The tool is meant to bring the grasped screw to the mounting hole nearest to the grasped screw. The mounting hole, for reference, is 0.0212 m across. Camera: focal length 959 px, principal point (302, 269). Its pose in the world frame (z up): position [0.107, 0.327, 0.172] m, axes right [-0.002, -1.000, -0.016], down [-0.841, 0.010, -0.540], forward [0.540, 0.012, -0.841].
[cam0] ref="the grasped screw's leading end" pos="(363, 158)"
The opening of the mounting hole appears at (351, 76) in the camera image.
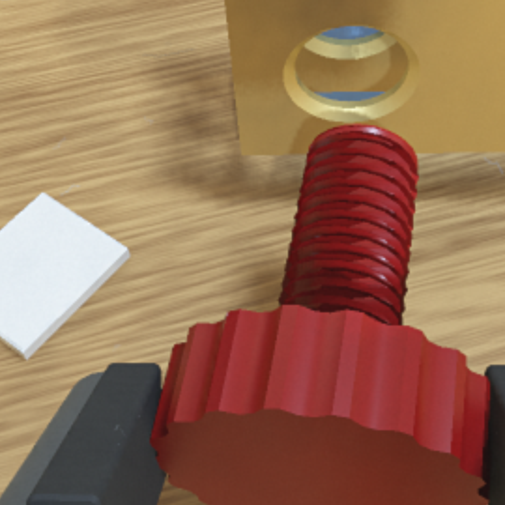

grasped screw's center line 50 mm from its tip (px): (324, 425)

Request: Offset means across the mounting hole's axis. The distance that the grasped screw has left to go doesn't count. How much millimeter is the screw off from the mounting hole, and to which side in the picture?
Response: 1.4 mm to the right

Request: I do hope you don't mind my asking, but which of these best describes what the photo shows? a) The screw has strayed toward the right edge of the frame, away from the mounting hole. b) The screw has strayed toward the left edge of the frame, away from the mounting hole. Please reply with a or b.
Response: a
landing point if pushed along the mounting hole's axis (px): (359, 78)
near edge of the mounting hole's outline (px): (349, 33)
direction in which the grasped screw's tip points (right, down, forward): [0.15, -0.84, 0.53]
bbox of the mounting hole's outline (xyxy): [294, 33, 409, 115]

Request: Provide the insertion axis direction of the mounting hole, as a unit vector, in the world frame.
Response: [1.00, 0.00, 0.00]

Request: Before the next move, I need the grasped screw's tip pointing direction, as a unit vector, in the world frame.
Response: [0.99, -0.15, 0.00]
